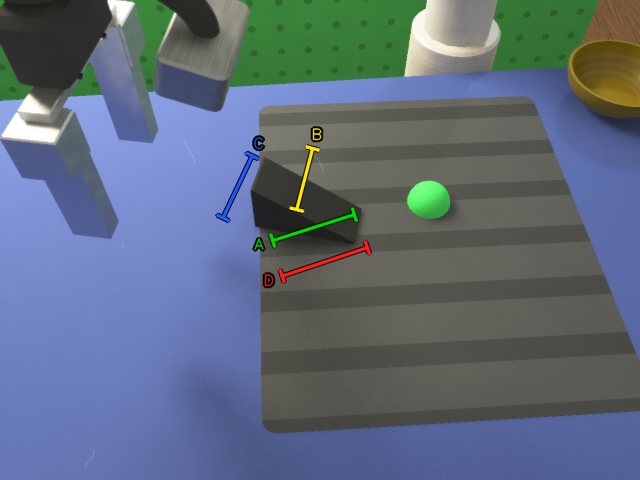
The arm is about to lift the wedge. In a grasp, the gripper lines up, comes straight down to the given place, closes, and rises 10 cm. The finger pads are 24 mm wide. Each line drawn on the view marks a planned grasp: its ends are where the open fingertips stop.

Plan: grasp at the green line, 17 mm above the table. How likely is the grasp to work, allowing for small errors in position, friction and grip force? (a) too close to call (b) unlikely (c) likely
b
